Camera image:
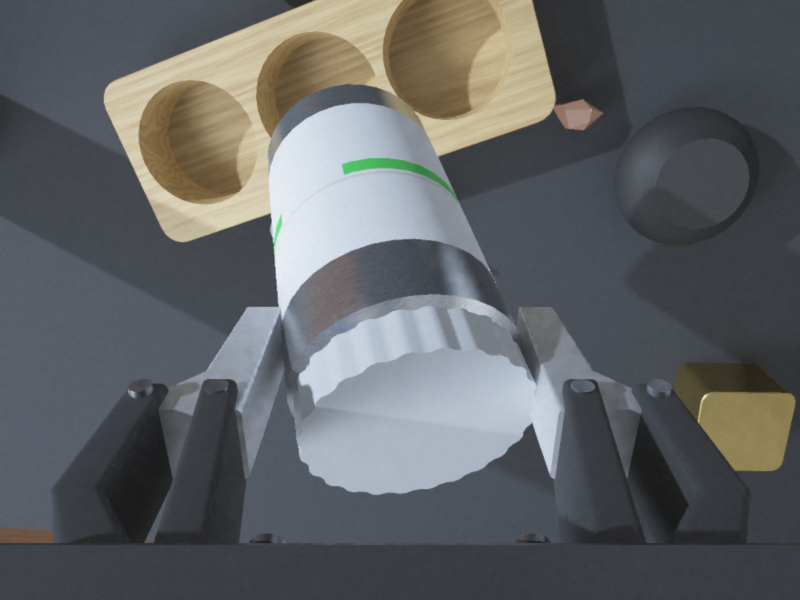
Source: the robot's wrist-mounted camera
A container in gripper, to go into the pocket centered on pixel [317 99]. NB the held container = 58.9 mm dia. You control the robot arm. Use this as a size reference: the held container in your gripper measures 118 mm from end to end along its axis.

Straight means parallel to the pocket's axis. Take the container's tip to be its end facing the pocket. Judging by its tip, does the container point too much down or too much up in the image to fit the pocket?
up

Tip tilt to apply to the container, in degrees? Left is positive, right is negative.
-15°

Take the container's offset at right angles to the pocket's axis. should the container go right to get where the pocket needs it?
no

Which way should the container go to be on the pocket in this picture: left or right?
left

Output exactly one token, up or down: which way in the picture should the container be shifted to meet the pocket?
up

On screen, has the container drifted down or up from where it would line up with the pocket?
Down

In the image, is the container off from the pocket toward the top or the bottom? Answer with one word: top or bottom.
bottom
